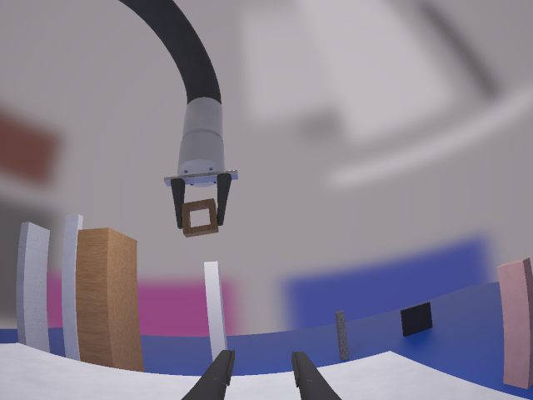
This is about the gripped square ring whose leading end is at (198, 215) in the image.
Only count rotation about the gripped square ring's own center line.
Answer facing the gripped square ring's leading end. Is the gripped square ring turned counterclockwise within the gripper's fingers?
yes
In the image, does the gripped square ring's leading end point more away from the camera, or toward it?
toward
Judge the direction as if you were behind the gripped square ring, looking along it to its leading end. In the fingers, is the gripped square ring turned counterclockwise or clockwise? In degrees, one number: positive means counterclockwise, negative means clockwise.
-4.8
